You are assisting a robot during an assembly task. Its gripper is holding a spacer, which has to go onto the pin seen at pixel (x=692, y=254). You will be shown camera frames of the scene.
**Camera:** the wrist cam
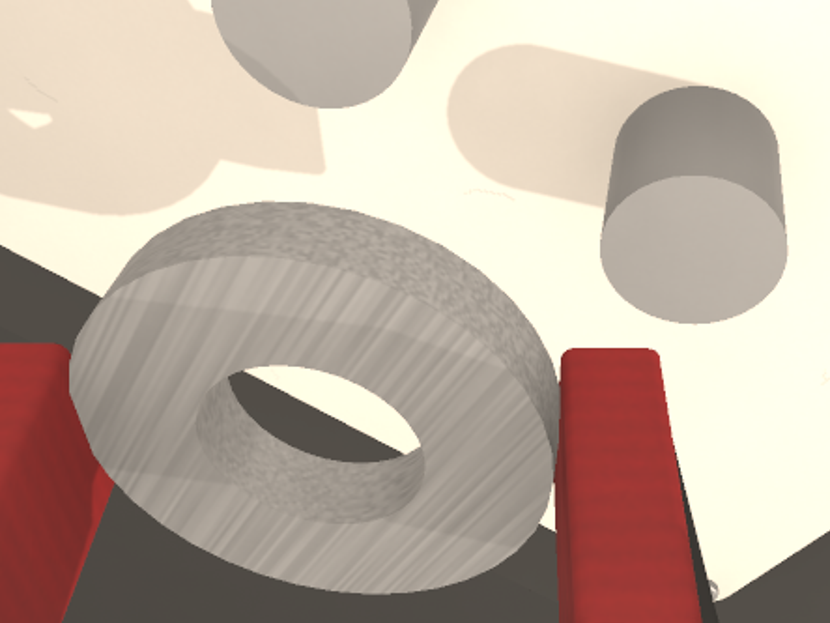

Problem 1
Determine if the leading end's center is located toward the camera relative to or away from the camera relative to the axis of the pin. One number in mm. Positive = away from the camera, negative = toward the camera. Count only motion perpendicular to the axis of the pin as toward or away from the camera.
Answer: 7.9
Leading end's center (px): (333, 389)
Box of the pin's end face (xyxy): [600, 175, 787, 324]
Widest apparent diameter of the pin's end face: 188 px
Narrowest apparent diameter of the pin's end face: 148 px
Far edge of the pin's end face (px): (668, 321)
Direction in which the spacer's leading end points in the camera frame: [0.13, -0.63, 0.77]
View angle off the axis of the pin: 37 degrees
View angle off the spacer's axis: 49 degrees
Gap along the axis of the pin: 24.5 mm
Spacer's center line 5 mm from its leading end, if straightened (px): (318, 427)
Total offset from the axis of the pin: 34.5 mm
